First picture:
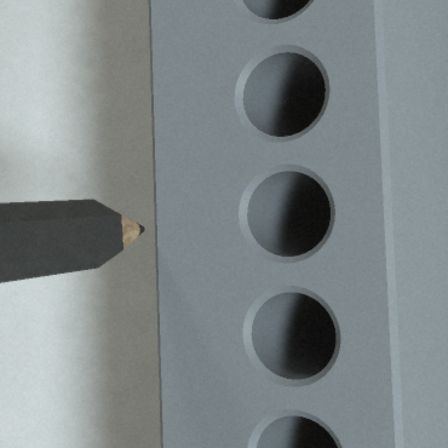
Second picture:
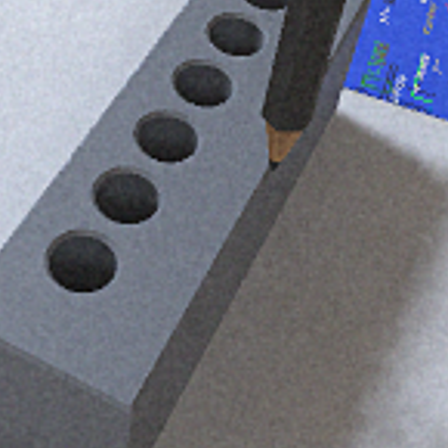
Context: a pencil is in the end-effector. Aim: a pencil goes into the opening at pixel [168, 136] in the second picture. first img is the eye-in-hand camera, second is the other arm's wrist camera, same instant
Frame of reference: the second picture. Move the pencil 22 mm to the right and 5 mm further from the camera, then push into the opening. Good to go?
No. That move goes the wrong way. Swing the pencil's back end 5° nearer to the camera, pivoting on its leading end. Move the pencil 22 mm to the left and 5 mm further from the camera. Then guide it straight in.
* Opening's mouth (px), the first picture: (285,213)
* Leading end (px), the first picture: (141,229)
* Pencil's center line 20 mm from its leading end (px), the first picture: (78,235)
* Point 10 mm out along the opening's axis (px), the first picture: (259,209)
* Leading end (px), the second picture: (272,169)
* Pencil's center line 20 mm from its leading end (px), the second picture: (291,96)
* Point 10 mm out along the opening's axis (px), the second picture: (173,103)
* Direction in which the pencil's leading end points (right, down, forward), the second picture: [-0.11, 0.74, 0.67]
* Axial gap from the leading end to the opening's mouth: 2 mm
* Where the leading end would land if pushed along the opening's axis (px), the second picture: (270,176)
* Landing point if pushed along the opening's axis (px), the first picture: (148,229)

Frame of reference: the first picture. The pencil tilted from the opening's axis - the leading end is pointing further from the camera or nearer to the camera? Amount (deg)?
Further, 2°

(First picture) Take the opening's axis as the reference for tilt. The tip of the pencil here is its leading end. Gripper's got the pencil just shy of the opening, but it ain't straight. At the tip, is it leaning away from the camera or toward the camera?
Away

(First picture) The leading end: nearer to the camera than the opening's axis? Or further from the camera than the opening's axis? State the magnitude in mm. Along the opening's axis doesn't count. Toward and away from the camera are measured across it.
Further, 22 mm

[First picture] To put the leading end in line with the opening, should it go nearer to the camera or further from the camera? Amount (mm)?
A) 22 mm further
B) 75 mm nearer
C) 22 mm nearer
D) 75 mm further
C
